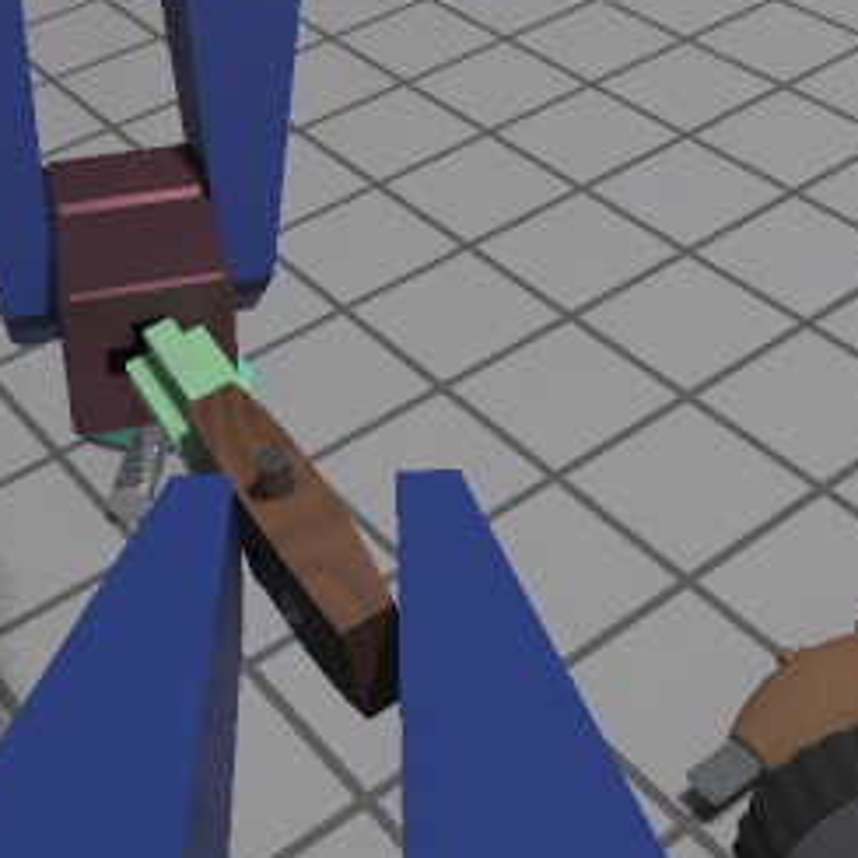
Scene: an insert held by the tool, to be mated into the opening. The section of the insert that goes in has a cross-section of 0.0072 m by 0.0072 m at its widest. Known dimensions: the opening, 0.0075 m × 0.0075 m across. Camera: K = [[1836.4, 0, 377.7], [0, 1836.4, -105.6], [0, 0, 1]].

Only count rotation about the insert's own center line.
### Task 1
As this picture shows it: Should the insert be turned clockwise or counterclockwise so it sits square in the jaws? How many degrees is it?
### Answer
12° clockwise
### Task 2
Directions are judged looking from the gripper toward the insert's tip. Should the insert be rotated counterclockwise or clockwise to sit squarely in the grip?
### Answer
Clockwise
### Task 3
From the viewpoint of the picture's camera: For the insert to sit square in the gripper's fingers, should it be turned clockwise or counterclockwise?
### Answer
Clockwise
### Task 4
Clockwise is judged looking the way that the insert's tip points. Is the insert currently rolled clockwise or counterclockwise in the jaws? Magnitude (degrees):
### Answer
12° counterclockwise
